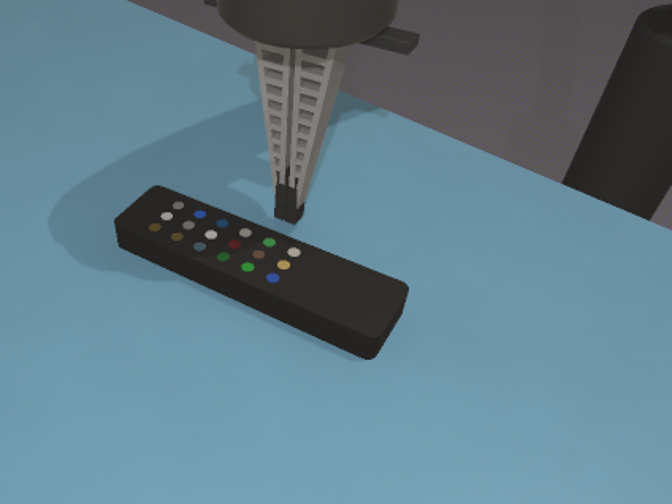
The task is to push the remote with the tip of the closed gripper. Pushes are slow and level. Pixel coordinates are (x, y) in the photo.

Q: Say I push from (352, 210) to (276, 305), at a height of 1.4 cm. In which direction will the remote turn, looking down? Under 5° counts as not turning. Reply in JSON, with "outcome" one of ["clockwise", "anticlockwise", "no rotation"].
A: {"outcome": "clockwise"}
